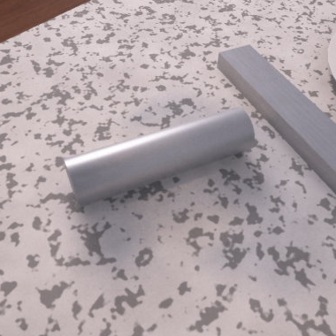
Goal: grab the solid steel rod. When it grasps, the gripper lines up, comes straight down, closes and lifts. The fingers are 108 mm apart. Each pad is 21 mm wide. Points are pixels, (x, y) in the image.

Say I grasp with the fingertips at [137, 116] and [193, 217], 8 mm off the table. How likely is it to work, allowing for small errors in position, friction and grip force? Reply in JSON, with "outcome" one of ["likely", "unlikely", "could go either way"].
{"outcome": "likely"}
